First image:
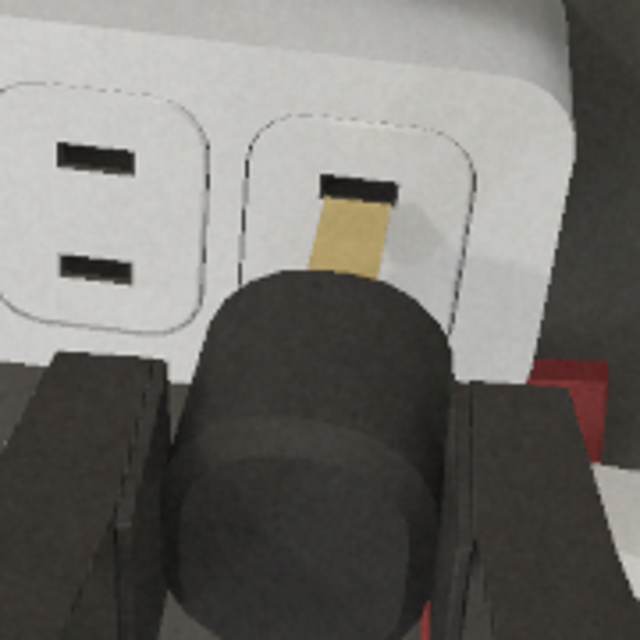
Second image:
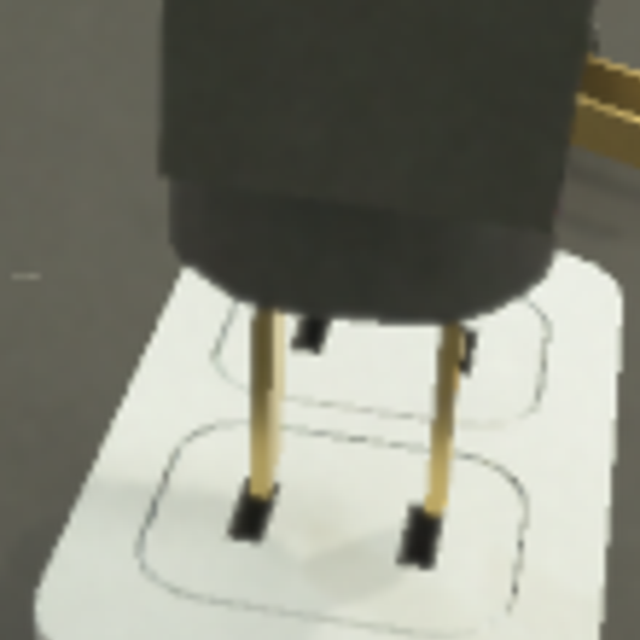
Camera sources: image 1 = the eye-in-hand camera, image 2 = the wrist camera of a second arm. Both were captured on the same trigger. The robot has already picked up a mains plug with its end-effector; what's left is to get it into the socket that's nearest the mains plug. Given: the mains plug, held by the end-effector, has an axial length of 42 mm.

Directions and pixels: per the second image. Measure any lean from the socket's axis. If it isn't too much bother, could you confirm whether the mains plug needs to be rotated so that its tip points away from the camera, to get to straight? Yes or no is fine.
Yes

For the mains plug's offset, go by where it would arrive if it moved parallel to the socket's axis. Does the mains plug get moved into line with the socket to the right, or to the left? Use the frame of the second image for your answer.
left

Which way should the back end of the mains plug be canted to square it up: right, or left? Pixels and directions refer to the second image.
It should be canted right.
